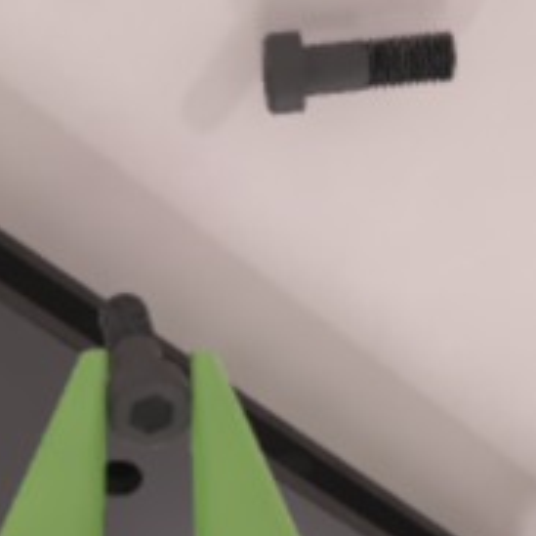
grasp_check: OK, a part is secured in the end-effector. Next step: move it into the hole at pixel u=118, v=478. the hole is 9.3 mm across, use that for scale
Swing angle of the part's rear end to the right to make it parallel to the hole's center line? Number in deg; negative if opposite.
-7
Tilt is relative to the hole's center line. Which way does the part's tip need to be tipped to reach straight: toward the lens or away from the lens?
Toward the lens, by 4°.
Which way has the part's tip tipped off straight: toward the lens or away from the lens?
Away from the lens, by 4°.
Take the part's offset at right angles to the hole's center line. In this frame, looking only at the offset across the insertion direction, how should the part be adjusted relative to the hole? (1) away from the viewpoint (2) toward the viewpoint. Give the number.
1
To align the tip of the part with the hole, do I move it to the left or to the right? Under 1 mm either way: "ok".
Left
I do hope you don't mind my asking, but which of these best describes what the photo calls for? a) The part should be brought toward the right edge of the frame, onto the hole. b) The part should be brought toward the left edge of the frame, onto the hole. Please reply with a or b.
b
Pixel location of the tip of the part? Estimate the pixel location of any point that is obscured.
(123, 313)
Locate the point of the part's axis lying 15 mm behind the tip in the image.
(137, 362)
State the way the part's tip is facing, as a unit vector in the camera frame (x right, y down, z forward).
[-0.16, -0.55, 0.82]
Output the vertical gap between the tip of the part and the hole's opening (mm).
2.9
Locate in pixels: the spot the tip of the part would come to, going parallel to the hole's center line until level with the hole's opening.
(123, 303)
